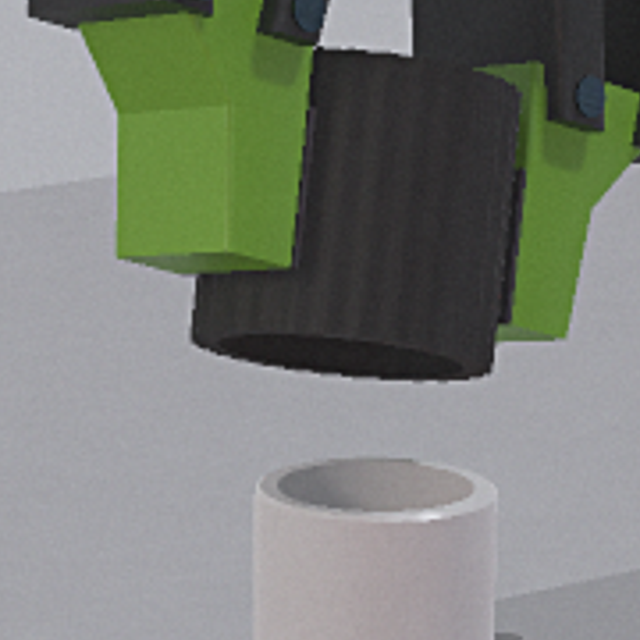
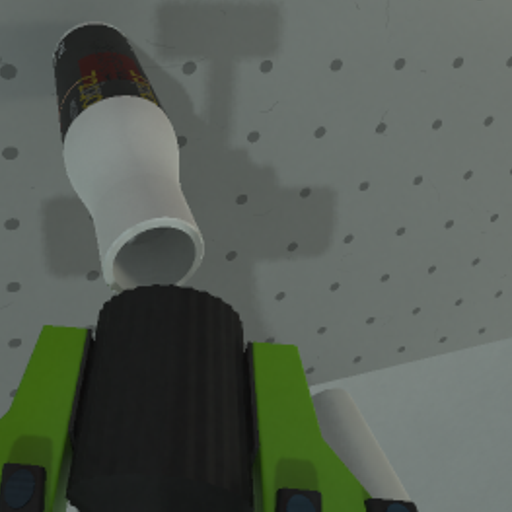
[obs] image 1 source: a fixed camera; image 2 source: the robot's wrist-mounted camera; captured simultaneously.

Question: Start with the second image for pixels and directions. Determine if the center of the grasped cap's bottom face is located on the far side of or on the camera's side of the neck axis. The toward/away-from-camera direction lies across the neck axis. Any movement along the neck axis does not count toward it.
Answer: Far side
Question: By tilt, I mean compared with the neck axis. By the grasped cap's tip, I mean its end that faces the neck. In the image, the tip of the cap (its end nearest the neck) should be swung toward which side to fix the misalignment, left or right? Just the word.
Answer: left
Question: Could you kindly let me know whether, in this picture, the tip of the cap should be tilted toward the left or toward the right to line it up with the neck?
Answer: The tip should be tilted toward the left.
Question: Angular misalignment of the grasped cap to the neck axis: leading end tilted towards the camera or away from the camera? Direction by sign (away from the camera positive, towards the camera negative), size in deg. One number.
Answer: -7.3
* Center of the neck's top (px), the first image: [376, 486]
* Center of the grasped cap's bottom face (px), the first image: [340, 356]
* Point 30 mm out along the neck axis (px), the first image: [381, 207]
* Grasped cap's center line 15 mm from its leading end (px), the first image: [355, 216]
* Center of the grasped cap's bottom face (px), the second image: [170, 324]
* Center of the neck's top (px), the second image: [155, 261]
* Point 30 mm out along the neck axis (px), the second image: [192, 385]
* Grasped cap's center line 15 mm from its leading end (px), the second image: [165, 404]
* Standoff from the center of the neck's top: 13.2 mm
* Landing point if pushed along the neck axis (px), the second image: [156, 277]
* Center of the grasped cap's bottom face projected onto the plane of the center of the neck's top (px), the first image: [338, 476]
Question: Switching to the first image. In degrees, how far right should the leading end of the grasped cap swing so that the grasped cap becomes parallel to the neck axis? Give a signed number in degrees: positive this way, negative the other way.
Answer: +5.1
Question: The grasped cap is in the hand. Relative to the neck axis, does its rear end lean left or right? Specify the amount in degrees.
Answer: 5.1° right
